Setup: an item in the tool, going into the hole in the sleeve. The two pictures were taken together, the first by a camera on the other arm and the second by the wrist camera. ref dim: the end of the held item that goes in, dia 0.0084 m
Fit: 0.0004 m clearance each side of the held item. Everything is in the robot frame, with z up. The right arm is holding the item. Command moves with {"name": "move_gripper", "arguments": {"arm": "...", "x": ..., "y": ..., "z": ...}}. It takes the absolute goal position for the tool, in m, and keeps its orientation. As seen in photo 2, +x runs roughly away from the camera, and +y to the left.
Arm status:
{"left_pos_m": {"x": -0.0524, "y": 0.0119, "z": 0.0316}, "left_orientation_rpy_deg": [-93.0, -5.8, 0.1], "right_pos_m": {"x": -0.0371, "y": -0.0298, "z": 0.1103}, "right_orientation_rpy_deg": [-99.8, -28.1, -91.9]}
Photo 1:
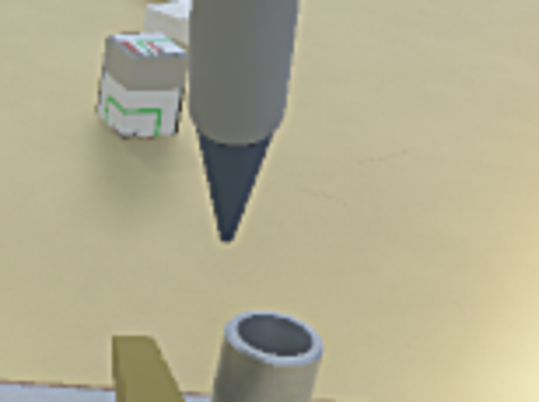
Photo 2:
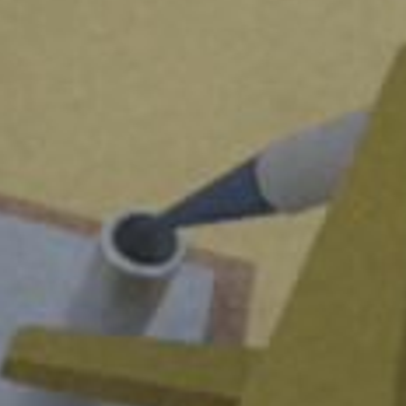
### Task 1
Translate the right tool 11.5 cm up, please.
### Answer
{"name": "move_gripper", "arguments": {"arm": "right", "x": -0.0371, "y": -0.0298, "z": 0.2253}}

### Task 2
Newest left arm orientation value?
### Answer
[-93.0, -5.8, 0.1]
